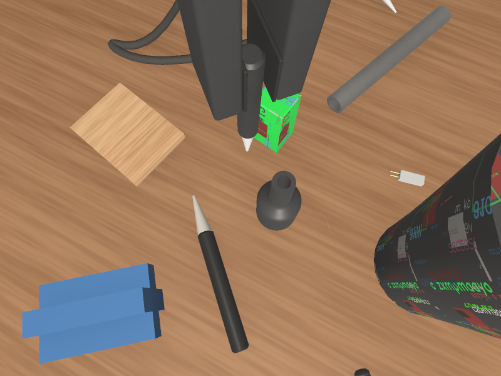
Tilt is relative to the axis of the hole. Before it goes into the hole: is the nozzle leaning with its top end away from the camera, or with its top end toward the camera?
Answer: toward
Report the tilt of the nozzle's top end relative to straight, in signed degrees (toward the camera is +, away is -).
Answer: +3.8°
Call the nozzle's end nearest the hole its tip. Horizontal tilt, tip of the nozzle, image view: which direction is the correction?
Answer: Right
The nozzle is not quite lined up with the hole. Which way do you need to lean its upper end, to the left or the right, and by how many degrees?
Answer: To the left, 2.0°
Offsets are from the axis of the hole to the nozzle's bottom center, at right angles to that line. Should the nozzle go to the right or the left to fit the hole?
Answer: It should go to the right.
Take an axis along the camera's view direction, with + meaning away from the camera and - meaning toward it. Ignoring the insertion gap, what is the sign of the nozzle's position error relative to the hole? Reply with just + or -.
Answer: +
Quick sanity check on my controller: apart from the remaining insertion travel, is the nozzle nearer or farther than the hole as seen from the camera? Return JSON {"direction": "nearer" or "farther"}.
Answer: {"direction": "farther"}
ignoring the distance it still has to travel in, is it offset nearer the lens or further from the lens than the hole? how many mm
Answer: further from the lens, 11 mm
